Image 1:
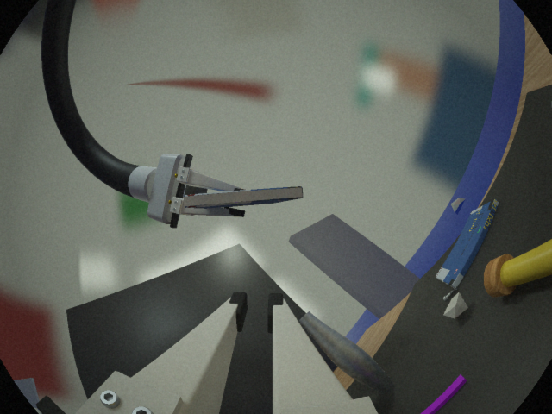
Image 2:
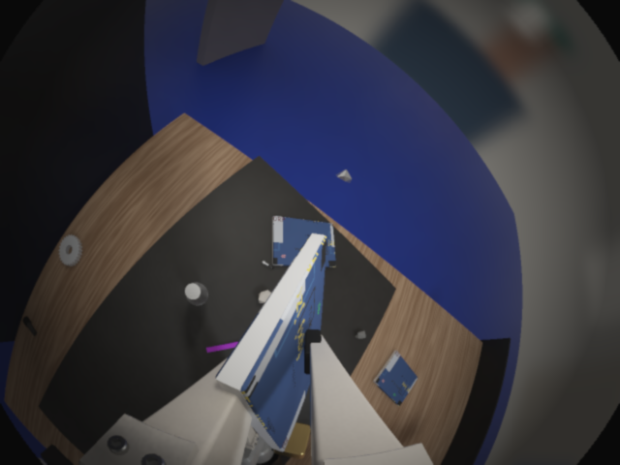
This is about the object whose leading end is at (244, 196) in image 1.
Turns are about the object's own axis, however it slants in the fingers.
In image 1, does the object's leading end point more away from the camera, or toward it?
Toward
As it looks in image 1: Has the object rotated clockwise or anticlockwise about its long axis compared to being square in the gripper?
Anticlockwise
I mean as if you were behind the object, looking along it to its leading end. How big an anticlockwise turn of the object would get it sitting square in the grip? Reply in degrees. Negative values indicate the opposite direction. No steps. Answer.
+17
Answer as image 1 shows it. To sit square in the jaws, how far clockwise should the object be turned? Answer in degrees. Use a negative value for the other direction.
+17
